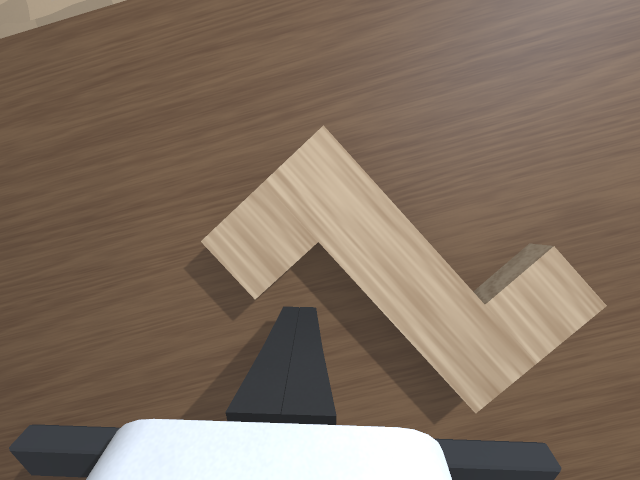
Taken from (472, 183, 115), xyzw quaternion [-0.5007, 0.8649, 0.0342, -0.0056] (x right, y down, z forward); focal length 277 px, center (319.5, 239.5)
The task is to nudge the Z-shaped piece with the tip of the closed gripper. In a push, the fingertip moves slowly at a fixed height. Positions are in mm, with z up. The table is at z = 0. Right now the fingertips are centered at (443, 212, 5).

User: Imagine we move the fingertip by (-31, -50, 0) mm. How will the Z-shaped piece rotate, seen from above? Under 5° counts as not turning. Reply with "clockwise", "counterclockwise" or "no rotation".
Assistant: counterclockwise

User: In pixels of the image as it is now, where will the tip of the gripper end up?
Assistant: (445, 326)

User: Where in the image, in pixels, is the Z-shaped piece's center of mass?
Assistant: (397, 270)

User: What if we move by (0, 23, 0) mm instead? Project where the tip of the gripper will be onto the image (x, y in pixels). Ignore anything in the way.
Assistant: (251, 346)

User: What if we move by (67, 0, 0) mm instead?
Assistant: (215, 175)

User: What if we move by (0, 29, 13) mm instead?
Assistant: (228, 370)

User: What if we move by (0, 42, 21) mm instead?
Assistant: (187, 400)
